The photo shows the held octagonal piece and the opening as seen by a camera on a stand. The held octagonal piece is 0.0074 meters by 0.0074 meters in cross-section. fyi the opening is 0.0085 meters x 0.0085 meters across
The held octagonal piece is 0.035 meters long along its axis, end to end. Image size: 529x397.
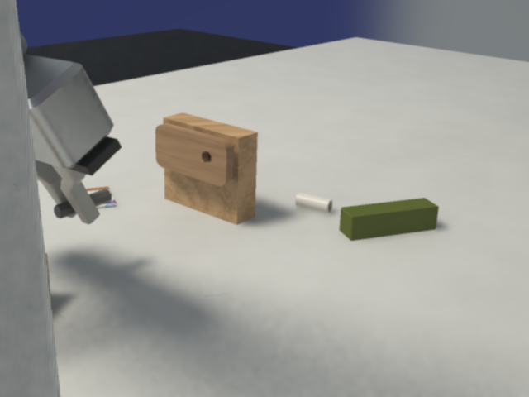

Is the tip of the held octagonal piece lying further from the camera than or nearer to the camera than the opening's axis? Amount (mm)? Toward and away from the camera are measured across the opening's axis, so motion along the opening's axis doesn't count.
further, 1.4 mm
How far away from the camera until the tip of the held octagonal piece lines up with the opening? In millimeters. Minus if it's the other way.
-1.4
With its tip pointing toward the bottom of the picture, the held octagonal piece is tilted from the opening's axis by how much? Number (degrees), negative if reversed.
0
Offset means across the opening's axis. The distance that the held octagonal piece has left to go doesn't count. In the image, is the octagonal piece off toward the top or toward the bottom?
Bottom
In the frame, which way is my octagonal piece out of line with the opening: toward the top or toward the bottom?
bottom
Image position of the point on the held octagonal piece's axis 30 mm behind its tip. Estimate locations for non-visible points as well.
(64,209)
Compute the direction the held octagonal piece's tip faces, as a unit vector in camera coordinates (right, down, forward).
[0.62, -0.26, 0.74]
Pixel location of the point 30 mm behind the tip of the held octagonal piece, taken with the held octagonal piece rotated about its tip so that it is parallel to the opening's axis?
(64,209)
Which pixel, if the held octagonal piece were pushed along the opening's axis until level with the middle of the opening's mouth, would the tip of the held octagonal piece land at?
(206,162)
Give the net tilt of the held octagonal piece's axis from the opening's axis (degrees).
0°
